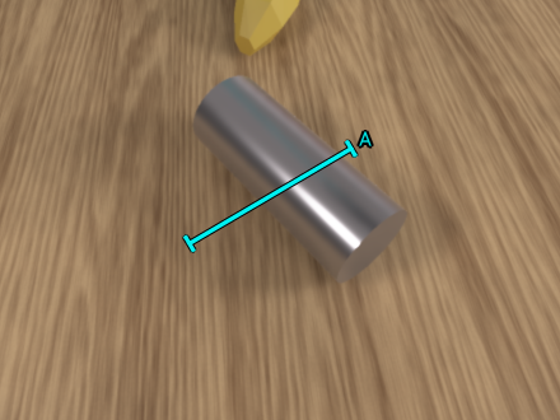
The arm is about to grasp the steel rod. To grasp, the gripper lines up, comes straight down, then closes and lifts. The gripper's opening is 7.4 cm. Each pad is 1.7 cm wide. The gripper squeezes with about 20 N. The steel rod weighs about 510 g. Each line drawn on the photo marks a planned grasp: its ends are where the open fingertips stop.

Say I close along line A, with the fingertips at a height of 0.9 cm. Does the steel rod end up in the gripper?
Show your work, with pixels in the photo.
Open fingertips: (189, 243) and (351, 148)
Way in: clear.
The fingers overlap it by 2.3 cm from their tips.
Width at the pads: 3.1 cm
Once gripped, the pads press on it head-on.
Weight: about 510 g
Center of mass: (291, 171), 0.0 cm horizontally from the middle of where it's gripped
The pads can hold that.
Answer: Yes
